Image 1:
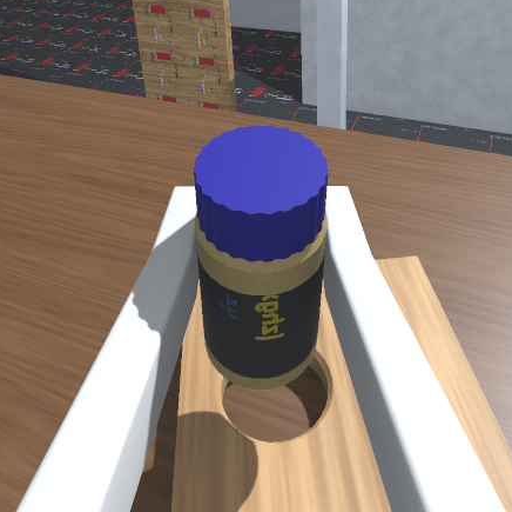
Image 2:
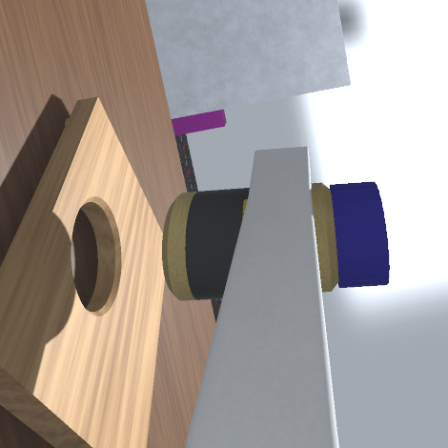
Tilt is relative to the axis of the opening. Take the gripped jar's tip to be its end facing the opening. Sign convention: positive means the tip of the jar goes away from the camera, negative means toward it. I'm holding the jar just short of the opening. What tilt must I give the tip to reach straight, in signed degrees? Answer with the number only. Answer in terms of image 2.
-3
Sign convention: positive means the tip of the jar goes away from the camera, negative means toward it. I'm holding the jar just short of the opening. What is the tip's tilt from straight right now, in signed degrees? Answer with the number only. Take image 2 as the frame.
3
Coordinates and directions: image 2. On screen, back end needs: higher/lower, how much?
Higher, 7°
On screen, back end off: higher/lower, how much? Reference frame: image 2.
Lower, 7°
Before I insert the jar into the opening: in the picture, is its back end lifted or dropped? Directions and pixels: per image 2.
Dropped
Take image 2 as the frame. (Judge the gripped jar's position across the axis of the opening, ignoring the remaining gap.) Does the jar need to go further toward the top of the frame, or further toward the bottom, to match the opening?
Further toward the top
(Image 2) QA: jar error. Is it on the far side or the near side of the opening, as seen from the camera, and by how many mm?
Near side, 5 mm
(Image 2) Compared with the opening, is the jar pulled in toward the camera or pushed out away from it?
Pulled in
